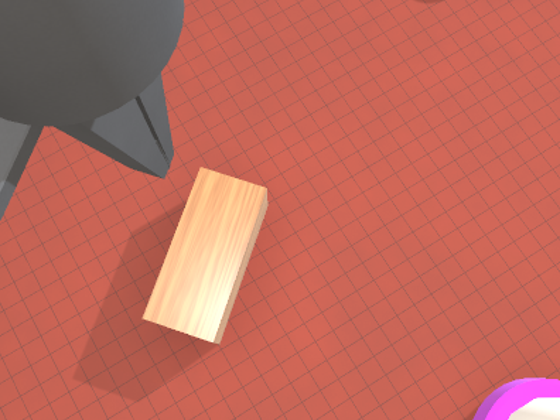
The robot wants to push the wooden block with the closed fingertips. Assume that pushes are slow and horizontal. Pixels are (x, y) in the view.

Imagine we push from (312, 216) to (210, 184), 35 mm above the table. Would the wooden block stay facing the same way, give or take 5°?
No.
